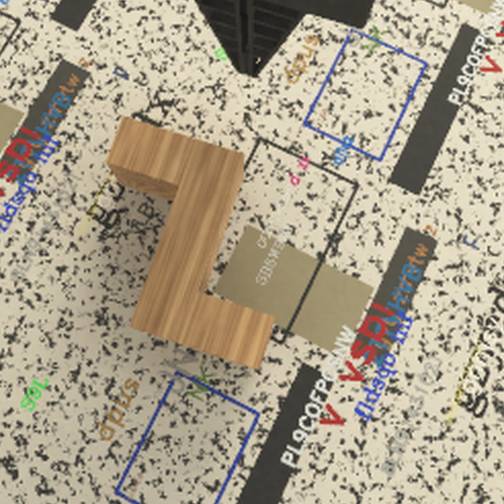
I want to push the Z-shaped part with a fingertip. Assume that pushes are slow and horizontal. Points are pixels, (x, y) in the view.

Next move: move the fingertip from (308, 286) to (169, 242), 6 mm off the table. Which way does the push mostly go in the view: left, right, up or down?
left

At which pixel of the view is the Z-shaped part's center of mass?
(191, 245)

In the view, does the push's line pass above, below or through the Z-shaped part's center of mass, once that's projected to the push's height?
Through it

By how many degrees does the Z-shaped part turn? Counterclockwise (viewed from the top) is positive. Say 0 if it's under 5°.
0
